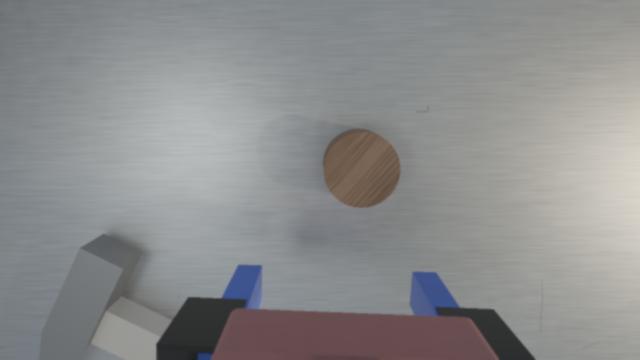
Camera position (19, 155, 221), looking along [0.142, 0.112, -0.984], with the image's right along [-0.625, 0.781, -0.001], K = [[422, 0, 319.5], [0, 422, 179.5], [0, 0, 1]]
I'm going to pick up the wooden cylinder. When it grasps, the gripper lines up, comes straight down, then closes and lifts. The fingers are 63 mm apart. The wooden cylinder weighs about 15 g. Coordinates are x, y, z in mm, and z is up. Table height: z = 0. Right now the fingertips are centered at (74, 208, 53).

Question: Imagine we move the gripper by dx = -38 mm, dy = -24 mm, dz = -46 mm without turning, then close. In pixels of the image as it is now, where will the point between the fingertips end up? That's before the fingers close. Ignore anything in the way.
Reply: (343, 164)

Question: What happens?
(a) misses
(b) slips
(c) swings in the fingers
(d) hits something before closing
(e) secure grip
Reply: e
